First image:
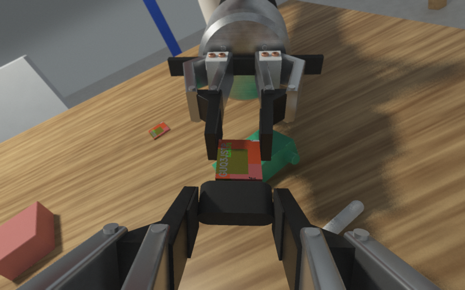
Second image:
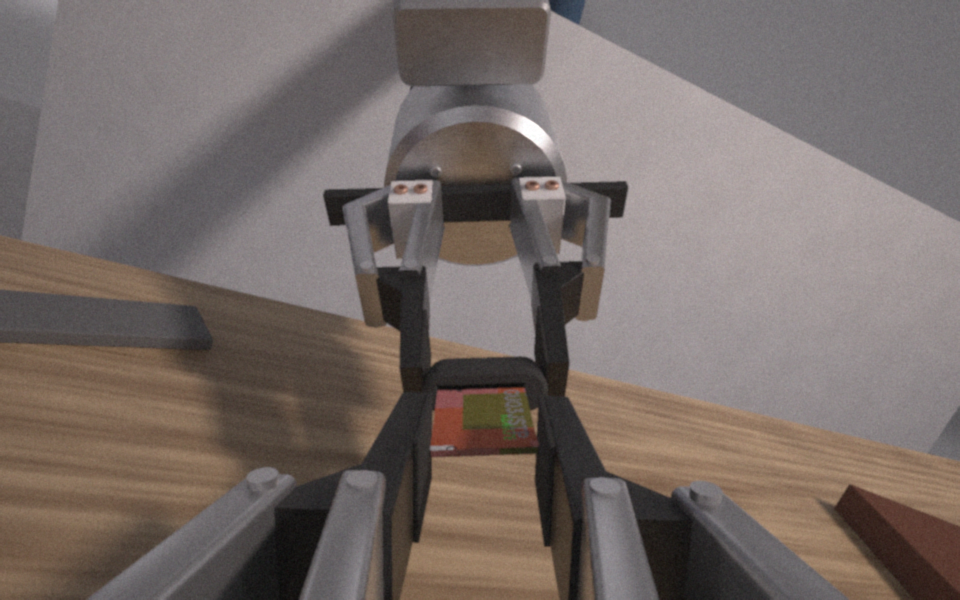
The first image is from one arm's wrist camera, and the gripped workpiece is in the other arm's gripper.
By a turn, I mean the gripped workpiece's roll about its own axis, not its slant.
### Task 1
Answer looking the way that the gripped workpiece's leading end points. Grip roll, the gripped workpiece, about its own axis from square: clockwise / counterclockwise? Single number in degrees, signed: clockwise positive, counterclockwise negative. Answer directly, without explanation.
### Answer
-3
